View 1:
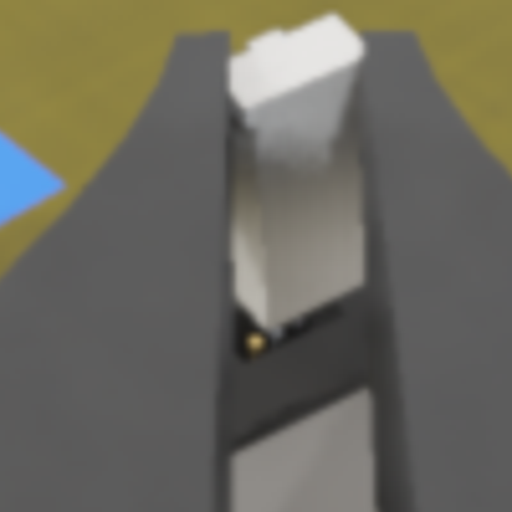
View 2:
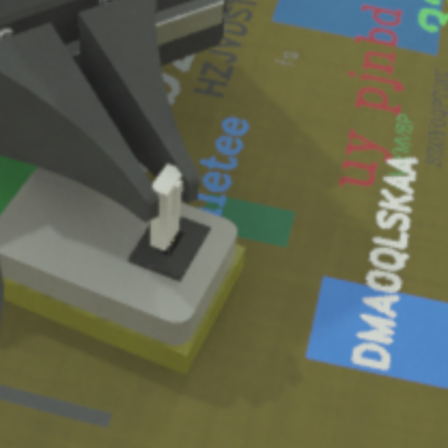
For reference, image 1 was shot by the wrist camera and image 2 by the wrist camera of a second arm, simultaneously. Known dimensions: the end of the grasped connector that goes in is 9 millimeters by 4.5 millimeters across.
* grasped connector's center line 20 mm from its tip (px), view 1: (292, 96)
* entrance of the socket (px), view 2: (169, 241)
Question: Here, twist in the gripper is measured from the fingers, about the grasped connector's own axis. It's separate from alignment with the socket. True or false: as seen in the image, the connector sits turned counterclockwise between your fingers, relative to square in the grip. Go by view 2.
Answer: True
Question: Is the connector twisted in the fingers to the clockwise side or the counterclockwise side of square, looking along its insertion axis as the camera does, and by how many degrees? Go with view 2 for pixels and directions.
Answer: the counterclockwise side, 32 degrees
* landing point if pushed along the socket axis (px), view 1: (300, 317)
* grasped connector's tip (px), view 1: (301, 291)
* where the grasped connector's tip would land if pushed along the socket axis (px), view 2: (164, 244)
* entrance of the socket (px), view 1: (277, 318)
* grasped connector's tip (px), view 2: (164, 237)
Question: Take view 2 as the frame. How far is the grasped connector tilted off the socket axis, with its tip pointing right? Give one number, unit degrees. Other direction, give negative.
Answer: -1
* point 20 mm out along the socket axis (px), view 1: (278, 124)
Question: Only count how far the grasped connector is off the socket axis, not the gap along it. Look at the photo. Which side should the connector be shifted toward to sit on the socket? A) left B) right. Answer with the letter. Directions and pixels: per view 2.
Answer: B
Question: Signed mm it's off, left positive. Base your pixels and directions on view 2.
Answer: 2 mm
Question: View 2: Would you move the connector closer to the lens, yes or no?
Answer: No
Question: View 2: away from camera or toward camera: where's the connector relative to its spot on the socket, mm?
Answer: toward camera, 1 mm
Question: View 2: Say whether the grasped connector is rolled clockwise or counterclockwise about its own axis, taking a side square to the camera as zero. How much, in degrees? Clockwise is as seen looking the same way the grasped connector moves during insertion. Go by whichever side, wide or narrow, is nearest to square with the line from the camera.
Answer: clockwise, 24°
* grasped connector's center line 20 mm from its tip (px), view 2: (167, 188)
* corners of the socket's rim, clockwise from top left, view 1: (207, 322), (310, 275), (346, 313), (243, 364)
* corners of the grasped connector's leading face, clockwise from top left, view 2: (164, 224), (178, 230), (164, 251), (150, 245)
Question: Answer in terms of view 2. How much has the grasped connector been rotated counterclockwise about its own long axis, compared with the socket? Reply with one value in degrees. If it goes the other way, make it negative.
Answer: -1
